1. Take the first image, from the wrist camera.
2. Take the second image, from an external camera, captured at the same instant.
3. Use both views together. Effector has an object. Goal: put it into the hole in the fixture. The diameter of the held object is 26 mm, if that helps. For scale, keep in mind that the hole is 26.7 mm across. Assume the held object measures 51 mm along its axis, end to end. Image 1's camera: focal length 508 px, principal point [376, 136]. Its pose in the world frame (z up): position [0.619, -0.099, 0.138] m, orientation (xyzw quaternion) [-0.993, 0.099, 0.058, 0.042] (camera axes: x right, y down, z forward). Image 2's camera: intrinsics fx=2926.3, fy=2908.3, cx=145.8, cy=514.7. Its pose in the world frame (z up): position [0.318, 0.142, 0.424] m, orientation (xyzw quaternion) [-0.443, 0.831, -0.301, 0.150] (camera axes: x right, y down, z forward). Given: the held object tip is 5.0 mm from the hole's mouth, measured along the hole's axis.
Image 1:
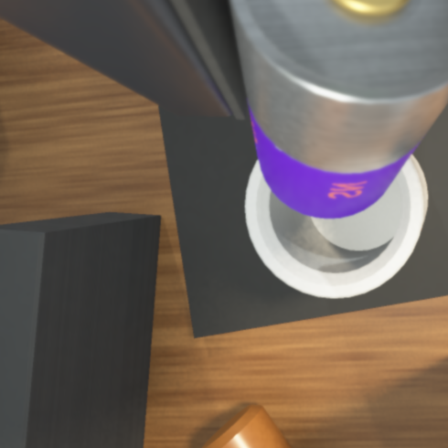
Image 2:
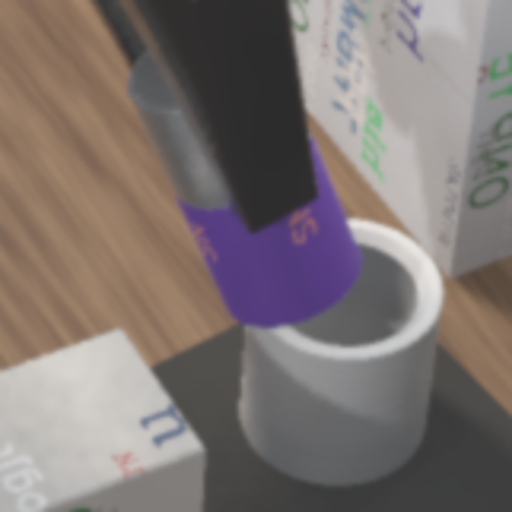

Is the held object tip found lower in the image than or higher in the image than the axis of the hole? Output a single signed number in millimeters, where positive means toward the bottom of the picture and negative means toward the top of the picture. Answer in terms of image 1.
-10.5
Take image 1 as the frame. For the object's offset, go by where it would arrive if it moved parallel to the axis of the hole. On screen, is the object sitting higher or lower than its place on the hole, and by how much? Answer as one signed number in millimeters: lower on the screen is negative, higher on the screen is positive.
+10.5 mm
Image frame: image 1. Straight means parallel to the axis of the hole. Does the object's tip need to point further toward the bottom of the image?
No
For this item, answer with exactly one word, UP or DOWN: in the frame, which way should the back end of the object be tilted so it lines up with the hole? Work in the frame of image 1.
DOWN
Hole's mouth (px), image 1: [332, 205]
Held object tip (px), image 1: [329, 150]
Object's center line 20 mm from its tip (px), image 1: [339, 106]
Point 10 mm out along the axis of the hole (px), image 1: [319, 209]
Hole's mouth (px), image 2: [345, 286]
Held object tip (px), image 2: [293, 280]
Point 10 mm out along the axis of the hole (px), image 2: [349, 247]
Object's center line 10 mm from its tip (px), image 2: [275, 239]
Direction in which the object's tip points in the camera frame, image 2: [0.36, 0.69, 0.63]
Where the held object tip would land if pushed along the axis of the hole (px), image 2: [292, 299]
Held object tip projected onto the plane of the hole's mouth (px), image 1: [334, 151]
